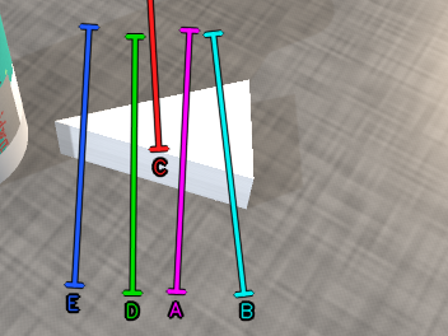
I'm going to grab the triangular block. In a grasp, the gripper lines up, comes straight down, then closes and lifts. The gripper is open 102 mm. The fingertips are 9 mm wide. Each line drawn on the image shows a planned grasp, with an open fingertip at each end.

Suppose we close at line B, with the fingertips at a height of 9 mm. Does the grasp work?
Yes
